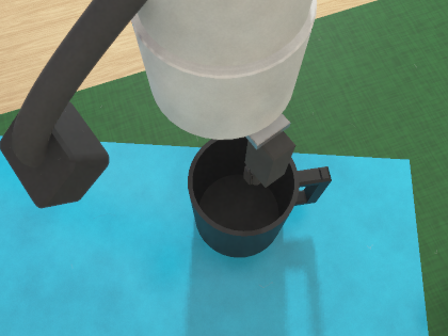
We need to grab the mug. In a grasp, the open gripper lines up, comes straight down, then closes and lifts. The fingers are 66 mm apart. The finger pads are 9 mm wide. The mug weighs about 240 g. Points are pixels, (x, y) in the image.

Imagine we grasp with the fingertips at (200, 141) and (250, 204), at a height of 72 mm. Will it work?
Yes
